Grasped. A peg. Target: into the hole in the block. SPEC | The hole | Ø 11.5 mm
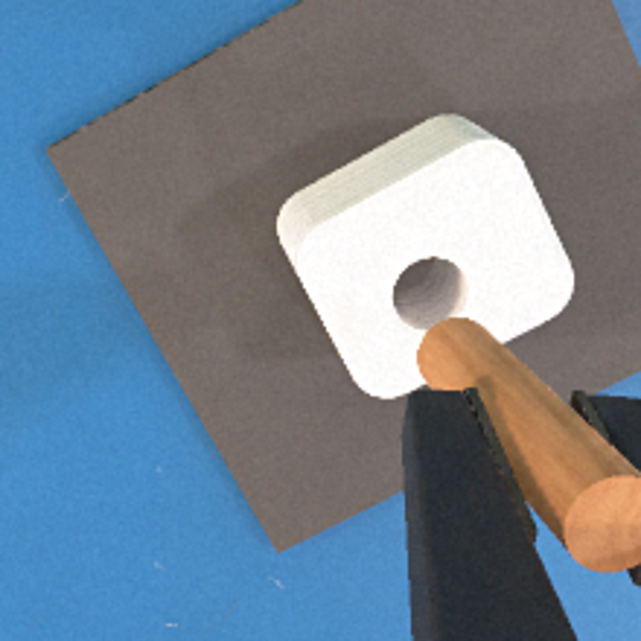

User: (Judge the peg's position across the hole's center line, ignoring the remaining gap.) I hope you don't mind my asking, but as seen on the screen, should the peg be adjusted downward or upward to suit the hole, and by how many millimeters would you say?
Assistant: Upward, 3.4 mm
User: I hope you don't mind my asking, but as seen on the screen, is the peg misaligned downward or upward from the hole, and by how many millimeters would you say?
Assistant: Downward, 3.4 mm
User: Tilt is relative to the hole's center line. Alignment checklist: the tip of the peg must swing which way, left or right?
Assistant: right
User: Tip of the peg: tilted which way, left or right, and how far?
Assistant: 3° to the left
